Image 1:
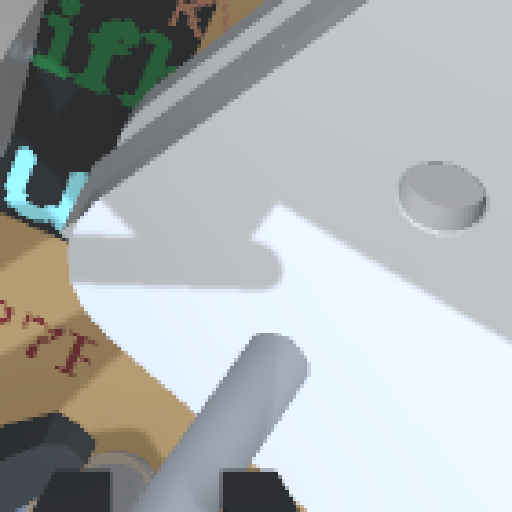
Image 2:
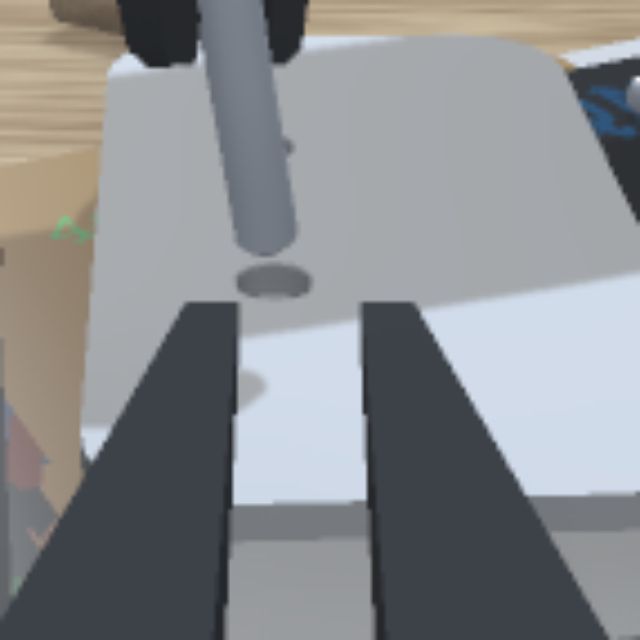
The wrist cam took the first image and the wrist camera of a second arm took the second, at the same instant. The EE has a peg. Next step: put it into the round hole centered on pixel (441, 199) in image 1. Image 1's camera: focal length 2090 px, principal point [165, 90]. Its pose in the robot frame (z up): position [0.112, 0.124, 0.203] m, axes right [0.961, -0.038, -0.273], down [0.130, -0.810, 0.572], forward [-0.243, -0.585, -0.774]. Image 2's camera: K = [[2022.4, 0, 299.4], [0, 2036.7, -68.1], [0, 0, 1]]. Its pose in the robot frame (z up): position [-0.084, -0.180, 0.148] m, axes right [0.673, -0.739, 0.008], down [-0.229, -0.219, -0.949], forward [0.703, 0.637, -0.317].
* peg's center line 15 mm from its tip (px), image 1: [221, 441]
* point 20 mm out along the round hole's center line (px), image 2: [274, 138]
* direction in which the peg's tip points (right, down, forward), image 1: [0.46, -0.53, 0.71]
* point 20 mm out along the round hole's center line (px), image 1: [407, 318]
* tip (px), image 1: [282, 352]
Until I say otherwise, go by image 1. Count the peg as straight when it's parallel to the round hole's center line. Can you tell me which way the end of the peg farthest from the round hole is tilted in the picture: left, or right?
Left
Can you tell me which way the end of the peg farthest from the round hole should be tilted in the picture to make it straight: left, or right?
Right
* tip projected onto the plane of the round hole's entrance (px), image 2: [267, 357]
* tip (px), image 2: [268, 243]
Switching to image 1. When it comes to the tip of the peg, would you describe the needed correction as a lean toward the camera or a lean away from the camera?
Away
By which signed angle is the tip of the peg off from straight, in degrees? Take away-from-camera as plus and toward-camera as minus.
-3°
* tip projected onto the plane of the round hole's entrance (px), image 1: [313, 264]
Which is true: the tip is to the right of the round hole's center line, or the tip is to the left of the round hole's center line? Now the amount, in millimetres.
11 mm left
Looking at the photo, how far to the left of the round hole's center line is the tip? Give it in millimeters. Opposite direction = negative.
11
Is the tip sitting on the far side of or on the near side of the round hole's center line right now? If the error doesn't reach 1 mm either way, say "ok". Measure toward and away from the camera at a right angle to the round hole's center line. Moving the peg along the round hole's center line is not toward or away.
far side
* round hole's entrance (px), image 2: [274, 281]
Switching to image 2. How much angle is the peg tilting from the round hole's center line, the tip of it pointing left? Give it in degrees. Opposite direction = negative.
-8
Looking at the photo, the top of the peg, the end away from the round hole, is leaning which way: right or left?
left
